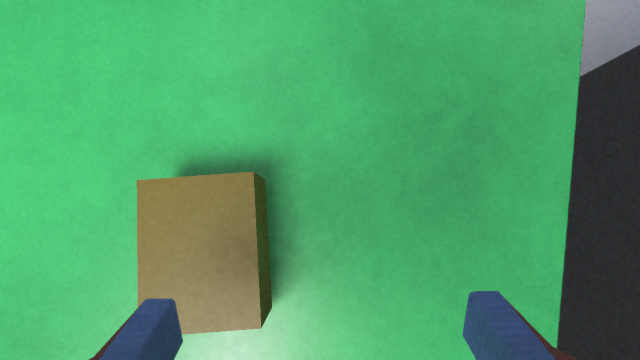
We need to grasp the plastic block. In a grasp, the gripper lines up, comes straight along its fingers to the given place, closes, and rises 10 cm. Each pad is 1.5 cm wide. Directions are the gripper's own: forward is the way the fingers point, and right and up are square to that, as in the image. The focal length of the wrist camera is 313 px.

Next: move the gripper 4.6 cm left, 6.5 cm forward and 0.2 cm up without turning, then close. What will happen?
It's held firmly, and lifts cleanly.

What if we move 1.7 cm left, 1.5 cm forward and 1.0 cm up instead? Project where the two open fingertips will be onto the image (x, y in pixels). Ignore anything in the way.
(144, 265) and (400, 259)

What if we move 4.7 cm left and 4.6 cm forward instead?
(119, 247) and (316, 242)

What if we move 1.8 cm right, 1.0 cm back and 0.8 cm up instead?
(224, 322) and (546, 315)

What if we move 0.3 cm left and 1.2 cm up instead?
(163, 290) and (459, 283)

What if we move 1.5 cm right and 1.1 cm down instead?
(232, 346) and (507, 340)

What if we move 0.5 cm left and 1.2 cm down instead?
(170, 350) and (443, 344)

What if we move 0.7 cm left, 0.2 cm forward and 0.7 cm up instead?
(155, 300) and (441, 293)
